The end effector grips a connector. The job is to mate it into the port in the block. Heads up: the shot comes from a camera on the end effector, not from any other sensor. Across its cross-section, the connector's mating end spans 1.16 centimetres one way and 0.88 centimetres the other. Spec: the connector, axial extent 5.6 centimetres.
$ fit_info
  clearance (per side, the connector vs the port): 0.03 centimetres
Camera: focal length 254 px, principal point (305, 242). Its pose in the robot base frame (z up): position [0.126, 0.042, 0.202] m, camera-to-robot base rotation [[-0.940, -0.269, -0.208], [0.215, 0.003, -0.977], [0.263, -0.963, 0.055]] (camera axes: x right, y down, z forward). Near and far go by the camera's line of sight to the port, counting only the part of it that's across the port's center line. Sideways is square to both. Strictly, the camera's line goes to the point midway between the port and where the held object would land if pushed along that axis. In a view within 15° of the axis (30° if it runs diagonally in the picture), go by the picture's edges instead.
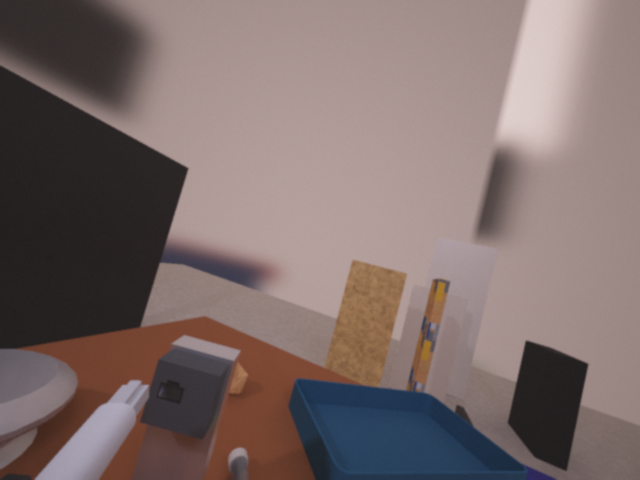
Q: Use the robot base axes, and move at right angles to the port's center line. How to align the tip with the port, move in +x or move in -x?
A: -x
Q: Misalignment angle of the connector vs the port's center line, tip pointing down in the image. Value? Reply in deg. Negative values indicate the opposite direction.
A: -12
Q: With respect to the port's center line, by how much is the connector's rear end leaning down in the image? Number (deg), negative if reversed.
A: 12
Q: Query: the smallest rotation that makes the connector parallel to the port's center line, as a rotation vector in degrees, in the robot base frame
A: [9, -2, -8]
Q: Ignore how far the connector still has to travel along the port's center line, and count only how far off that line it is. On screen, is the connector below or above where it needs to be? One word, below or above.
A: above
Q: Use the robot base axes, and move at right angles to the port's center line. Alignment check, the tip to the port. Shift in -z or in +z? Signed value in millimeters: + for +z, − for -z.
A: -12
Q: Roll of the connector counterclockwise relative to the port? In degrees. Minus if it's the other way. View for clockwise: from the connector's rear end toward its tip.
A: 10
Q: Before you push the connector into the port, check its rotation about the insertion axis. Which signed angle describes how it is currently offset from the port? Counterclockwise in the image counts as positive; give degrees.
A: +10°
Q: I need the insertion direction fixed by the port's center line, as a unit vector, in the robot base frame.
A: [-0.21, -0.98, 0.00]
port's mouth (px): (170, 392)
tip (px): (136, 390)
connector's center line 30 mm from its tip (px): (90, 450)
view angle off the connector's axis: 43°
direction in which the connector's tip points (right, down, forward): [-0.11, -0.14, 0.98]
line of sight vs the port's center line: 36°
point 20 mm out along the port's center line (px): (149, 414)
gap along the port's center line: 24 mm
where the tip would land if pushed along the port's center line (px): (163, 368)
